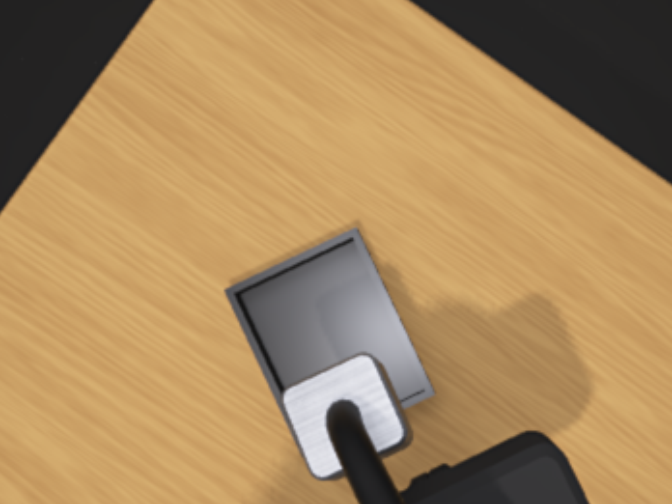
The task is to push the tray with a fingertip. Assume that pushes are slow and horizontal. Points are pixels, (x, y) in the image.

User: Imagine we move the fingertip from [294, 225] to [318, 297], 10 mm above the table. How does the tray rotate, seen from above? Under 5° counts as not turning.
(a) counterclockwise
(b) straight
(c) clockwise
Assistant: b

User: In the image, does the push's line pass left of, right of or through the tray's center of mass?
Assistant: Through it

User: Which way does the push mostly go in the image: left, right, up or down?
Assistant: down
